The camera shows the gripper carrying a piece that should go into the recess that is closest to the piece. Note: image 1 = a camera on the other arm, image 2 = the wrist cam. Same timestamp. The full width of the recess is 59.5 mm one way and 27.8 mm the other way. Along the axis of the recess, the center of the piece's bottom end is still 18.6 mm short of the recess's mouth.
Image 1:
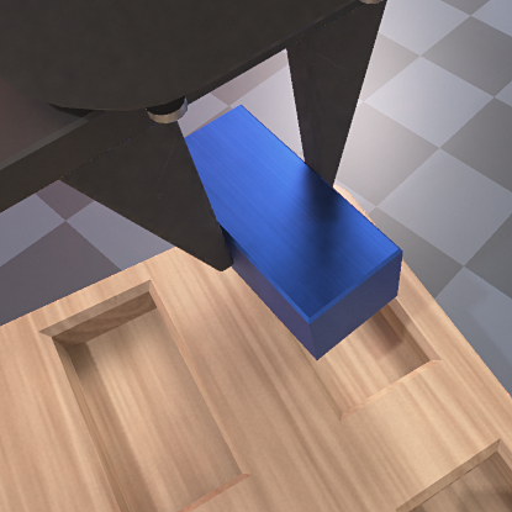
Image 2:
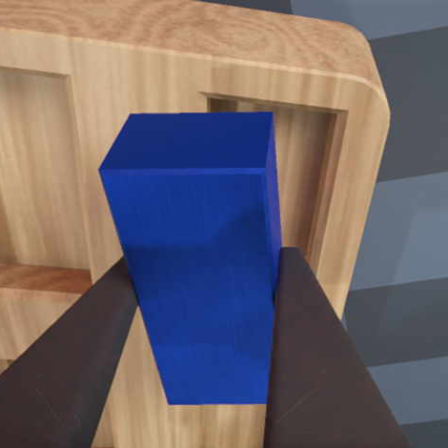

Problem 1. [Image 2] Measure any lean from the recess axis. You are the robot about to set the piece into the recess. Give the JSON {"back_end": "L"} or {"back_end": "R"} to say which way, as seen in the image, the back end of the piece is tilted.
{"back_end": "L"}

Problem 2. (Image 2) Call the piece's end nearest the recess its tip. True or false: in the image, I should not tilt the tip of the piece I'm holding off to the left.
False

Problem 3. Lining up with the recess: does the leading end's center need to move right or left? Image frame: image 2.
right

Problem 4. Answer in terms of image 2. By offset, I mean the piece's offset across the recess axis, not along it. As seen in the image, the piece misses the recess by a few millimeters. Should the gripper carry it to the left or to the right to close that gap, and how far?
To the right, 8.3 mm

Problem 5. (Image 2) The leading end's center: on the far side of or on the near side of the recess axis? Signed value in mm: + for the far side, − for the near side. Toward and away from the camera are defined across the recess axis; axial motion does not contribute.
-8.3

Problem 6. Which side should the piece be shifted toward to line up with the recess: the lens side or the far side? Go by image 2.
the far side

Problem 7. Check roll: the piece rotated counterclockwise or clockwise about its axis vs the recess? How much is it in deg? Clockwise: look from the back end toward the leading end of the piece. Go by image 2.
9.5° counterclockwise

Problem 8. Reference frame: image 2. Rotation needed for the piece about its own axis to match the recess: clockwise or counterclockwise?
clockwise
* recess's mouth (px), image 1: (329,298)
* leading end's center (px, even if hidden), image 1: (283,252)
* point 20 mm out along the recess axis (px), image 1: (328,258)
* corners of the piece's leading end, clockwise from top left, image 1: (183,211), (255,165), (393,296), (317,358)
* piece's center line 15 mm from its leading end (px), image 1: (274,215)
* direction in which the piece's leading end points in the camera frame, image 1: [0.01, 0.44, 0.90]
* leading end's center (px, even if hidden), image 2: (222,240)
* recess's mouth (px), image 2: (260,225)
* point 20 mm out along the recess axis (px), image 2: (257,278)
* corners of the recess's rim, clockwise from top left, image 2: (206,101), (338,118), (301,316), (200,308)
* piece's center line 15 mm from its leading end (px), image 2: (211,288)
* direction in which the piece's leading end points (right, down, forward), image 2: [0.00, -0.65, 0.76]
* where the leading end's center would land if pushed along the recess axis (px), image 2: (228,192)
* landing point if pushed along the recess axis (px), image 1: (289,289)

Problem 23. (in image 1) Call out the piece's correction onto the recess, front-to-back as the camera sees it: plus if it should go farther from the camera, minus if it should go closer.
-4.1 mm

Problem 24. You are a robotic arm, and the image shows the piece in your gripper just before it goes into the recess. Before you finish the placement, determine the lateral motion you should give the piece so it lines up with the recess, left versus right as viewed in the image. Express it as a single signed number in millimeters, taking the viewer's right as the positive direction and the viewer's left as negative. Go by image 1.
+10.9 mm

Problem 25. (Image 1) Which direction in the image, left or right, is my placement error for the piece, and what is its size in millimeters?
Left, 10.9 mm
